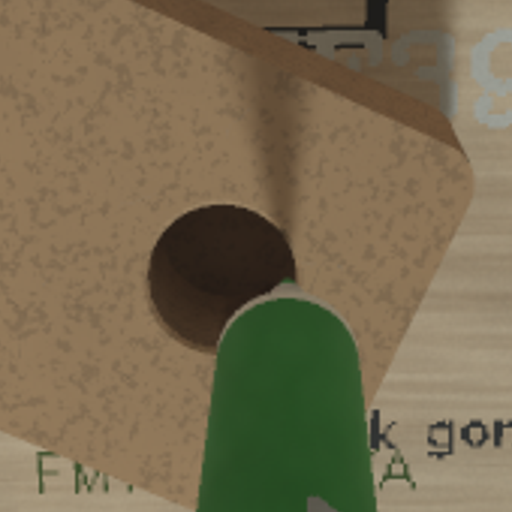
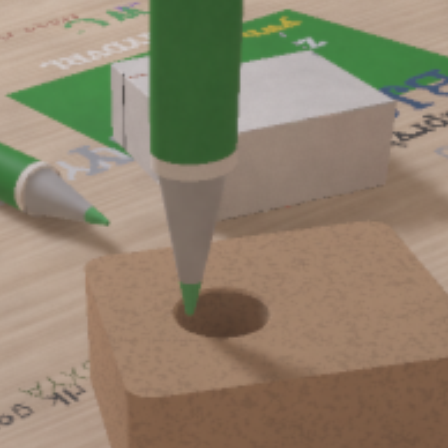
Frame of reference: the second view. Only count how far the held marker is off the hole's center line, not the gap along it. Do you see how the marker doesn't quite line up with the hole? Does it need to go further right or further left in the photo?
It needs to go further right.
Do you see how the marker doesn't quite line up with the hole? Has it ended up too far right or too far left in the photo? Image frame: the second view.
It's ended up too far left.
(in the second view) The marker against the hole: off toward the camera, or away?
toward the camera
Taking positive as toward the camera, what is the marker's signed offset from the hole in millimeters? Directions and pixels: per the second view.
+6.0 mm
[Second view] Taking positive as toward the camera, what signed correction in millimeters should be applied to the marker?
-6.0 mm
